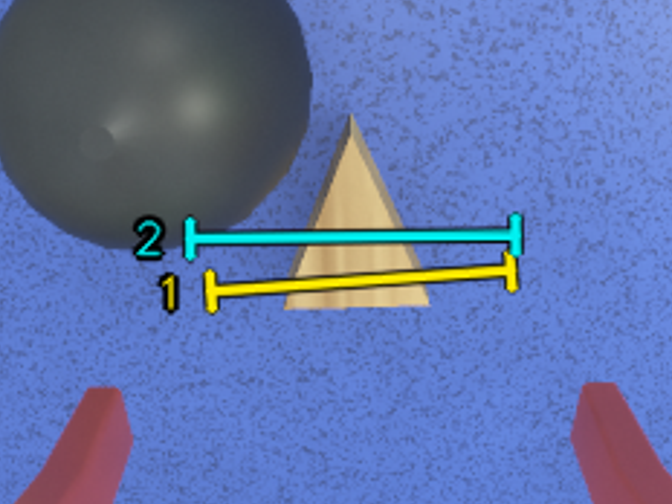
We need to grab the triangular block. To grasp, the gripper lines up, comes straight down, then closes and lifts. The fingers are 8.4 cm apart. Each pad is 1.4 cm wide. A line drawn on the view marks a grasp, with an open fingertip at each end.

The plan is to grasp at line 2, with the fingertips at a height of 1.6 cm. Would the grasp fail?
No
